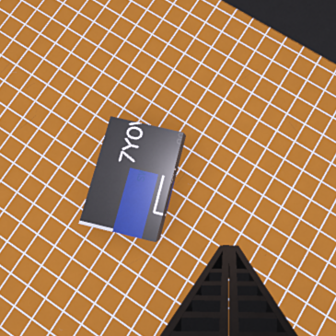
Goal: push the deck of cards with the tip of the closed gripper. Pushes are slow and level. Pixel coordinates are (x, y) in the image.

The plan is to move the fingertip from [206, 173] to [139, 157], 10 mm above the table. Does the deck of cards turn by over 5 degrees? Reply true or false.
true
